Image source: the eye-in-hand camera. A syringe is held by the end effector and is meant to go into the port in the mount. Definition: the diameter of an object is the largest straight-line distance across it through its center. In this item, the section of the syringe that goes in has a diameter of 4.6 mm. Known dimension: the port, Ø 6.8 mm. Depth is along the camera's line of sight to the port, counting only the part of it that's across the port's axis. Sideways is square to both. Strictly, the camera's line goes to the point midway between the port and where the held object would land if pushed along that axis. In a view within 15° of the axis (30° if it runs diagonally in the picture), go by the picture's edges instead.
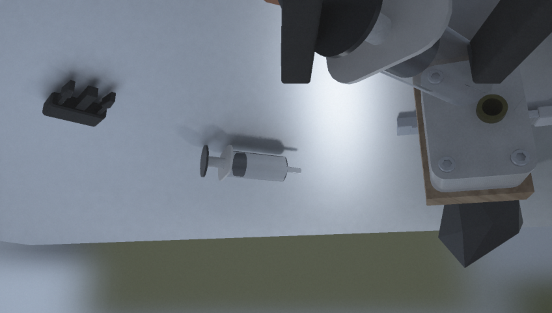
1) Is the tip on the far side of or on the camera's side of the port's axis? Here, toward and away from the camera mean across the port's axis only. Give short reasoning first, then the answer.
Tip at (486, 87), port at (492, 106)
Gap along the axis ≈ 11.9 mm
Pushed straight in, it lands at (482, 102)
Its miss has a component of 2.6 px away from the camera
Scale that way ≈ 2.59 px/mm
Offset = 2.6 / 2.59 = 1.0 mm
Final answer: Far side

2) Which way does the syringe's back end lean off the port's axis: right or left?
Left

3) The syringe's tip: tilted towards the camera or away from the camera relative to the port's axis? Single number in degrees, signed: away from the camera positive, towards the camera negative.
17

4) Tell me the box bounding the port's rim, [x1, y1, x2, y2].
[481, 98, 502, 115]

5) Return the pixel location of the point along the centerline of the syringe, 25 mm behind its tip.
(448, 67)

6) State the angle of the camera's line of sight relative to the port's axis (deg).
24

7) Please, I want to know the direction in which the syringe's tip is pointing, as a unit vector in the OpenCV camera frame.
[0.77, 0.15, 0.62]

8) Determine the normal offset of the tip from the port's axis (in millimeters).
3.8
